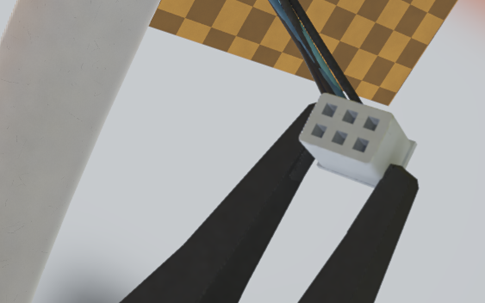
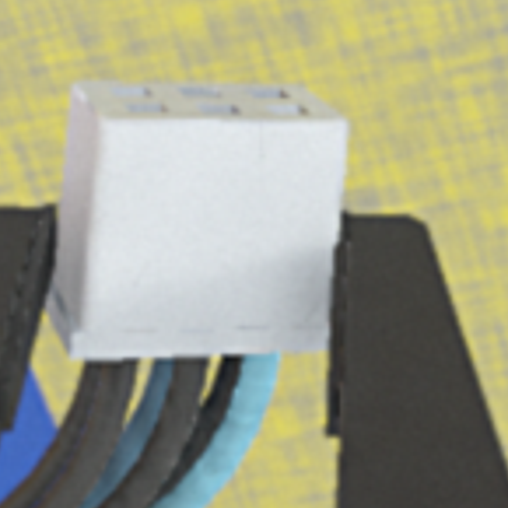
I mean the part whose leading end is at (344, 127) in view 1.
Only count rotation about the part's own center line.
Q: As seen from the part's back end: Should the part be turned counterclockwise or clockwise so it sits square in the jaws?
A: Counterclockwise

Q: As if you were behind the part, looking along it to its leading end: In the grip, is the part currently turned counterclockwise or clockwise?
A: Clockwise
